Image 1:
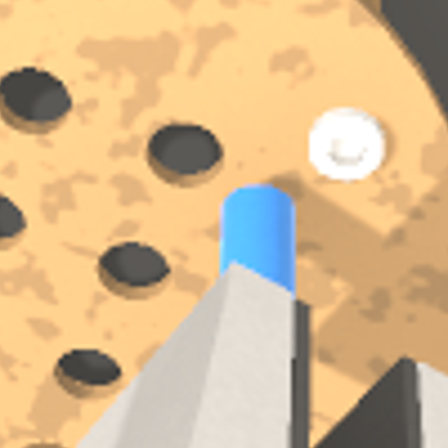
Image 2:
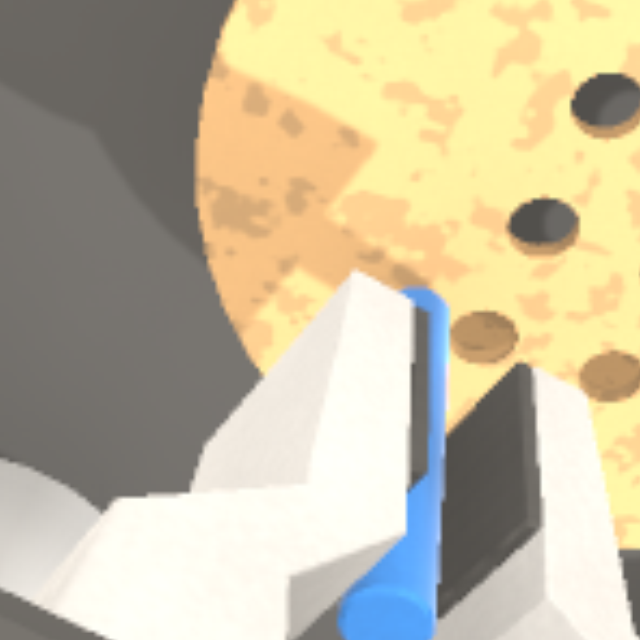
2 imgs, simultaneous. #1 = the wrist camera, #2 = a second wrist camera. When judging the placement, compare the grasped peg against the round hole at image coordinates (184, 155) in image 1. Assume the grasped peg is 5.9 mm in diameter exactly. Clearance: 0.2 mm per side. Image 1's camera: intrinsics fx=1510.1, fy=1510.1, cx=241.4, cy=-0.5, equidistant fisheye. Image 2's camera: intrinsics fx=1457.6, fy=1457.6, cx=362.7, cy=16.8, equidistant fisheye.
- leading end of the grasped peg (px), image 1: (258, 206)
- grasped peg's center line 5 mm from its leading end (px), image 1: (257, 253)
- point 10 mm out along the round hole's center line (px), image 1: (173, 229)
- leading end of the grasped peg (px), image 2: (416, 315)
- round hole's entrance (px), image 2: (483, 337)
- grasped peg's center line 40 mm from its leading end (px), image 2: (390, 585)
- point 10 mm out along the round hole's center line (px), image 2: (486, 411)
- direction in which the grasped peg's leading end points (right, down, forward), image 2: [0.07, -0.24, 0.97]
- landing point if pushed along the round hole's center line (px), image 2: (417, 304)
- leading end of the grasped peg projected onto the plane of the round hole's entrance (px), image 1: (259, 195)
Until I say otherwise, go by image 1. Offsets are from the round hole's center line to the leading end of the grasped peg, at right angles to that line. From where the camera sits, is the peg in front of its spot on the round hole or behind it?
behind
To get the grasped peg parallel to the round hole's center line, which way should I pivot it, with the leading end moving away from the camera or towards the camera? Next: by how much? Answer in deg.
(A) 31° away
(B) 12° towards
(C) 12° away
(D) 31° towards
C
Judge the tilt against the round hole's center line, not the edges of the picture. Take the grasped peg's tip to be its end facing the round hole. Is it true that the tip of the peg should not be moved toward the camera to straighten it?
Yes
